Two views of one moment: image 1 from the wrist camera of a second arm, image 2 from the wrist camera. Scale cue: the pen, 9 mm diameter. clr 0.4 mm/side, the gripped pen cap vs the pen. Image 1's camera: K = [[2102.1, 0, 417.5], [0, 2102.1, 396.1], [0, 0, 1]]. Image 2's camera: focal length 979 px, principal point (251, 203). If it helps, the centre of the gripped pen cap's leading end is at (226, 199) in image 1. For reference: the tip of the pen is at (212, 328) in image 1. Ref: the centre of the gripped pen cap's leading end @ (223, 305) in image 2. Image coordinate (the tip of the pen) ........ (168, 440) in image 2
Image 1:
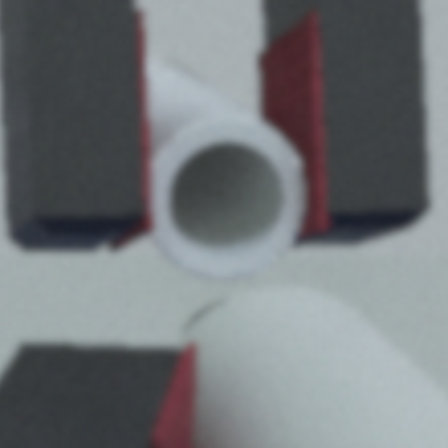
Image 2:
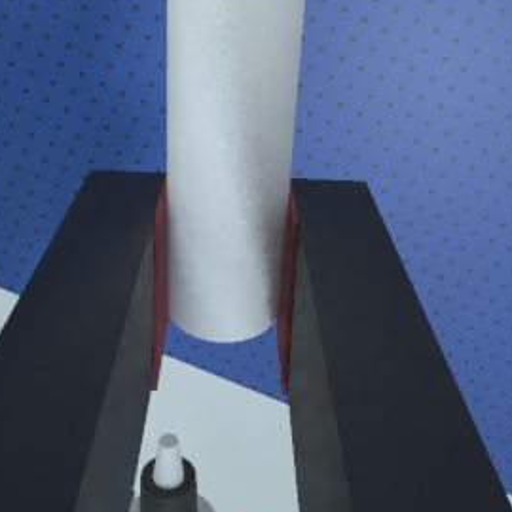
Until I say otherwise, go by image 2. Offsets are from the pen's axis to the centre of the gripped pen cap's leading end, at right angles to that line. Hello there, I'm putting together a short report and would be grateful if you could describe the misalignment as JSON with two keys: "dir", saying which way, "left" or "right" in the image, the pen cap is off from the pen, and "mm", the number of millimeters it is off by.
{"dir": "right", "mm": 7}
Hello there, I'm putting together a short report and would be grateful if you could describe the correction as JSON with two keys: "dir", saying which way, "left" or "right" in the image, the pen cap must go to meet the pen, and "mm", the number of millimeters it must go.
{"dir": "left", "mm": 7}
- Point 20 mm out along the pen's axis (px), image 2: (168, 334)
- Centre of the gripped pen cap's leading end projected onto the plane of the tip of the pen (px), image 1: (310, 279)
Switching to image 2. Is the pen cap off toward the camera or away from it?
toward
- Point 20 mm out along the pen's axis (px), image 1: (160, 262)
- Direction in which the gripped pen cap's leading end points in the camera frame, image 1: [0.29, 0.29, -0.91]
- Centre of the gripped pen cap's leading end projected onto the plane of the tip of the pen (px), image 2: (216, 460)
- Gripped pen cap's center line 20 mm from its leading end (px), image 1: (180, 155)
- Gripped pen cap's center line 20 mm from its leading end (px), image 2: (228, 167)
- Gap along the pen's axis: 28 mm
